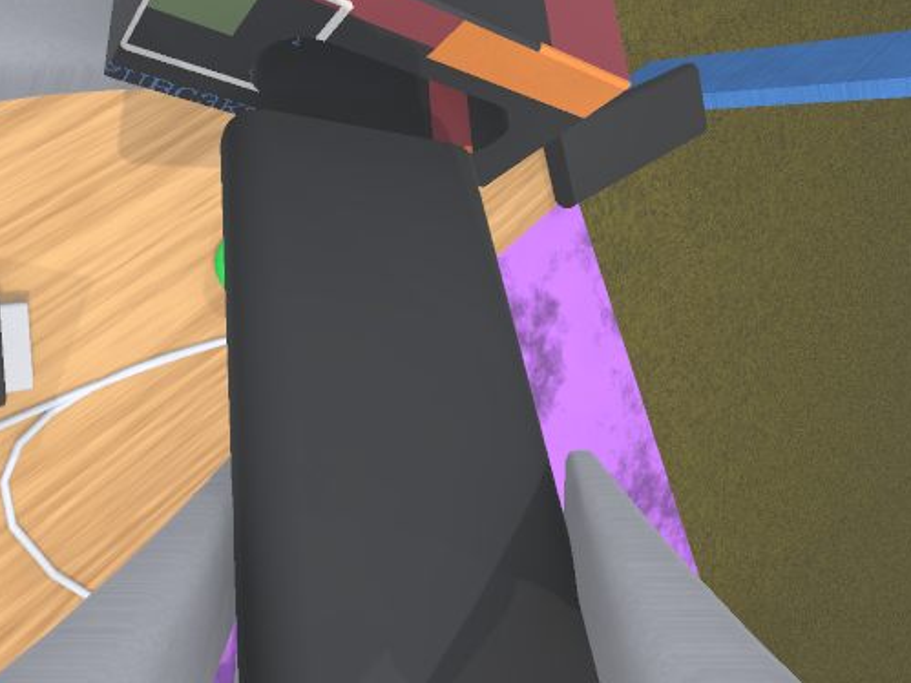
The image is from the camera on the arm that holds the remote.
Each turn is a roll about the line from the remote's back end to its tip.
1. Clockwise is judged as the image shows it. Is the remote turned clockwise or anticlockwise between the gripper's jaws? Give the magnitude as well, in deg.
clockwise, 25.9°
